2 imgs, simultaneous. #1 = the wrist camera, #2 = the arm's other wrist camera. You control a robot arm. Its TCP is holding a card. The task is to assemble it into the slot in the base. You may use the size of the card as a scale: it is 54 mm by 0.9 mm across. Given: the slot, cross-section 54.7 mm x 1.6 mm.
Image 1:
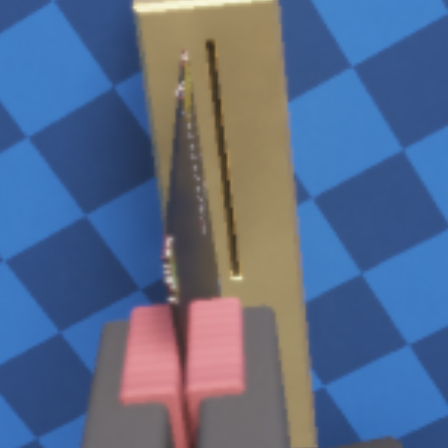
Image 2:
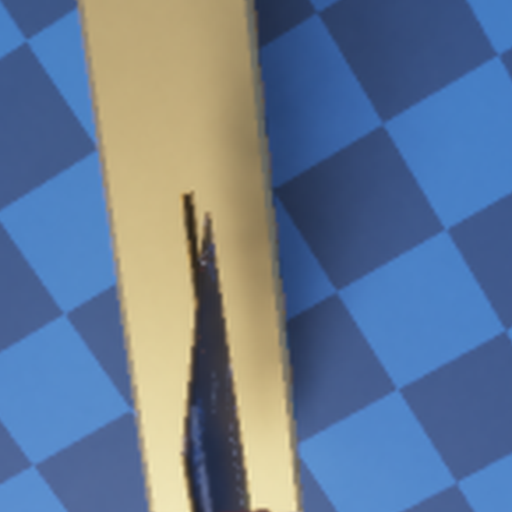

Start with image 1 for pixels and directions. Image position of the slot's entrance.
(223, 165)

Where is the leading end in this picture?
(202, 175)

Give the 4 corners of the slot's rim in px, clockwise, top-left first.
(206, 45), (214, 44), (239, 275), (232, 275)

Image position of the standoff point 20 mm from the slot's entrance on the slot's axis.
(224, 209)

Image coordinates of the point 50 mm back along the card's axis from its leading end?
(198, 300)

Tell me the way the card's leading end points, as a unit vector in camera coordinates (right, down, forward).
[0.04, -0.35, 0.93]

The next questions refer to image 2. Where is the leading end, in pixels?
(228, 361)

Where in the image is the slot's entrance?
(204, 341)

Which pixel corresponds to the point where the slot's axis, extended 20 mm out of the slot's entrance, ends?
(200, 385)

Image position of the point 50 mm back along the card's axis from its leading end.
(224, 507)

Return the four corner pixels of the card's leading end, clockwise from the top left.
(205, 220), (211, 219), (249, 491), (244, 491)

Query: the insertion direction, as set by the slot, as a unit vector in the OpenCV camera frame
[0.04, -0.32, 0.95]

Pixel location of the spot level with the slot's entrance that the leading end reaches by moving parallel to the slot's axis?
(229, 346)

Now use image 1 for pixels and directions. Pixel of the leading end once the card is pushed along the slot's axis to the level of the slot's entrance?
(202, 161)

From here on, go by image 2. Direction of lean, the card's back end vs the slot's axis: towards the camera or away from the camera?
away

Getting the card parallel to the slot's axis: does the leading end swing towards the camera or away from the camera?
away

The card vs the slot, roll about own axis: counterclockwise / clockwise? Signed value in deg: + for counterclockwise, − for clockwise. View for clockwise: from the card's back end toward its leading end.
1

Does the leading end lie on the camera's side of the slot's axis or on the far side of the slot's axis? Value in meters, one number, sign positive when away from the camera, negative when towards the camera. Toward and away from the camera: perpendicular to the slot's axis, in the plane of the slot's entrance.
0.001
